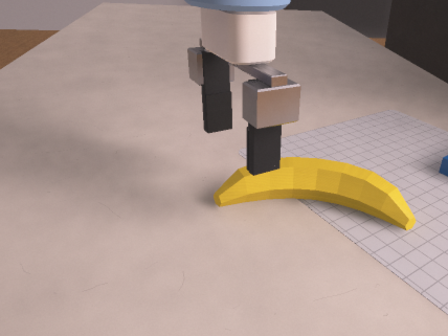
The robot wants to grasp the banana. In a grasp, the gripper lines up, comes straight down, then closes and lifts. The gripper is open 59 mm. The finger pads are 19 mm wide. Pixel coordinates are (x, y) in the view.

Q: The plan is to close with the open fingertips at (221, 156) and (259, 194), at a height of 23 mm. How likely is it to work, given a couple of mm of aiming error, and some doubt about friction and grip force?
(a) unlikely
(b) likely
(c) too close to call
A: c
